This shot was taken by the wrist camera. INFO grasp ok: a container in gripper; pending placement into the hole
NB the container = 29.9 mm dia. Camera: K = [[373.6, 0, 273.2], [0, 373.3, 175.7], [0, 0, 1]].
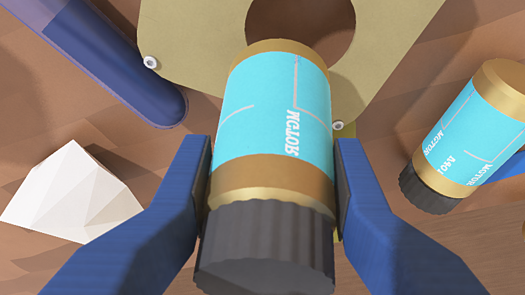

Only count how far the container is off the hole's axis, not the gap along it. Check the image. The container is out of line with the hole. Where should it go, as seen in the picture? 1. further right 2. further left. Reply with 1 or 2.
1
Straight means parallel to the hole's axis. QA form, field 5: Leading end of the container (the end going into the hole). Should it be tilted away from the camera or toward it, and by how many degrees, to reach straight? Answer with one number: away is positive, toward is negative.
5°
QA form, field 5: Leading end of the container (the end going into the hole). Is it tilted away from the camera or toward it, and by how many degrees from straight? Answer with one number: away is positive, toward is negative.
-5°
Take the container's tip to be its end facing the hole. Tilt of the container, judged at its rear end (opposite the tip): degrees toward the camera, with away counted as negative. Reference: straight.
-5°
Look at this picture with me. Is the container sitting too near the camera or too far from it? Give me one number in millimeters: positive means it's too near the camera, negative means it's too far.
-8.6 mm
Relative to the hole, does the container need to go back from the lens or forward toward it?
Forward toward the lens, 8.6 mm.
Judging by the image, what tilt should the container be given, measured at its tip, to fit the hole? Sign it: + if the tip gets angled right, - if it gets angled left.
-3°
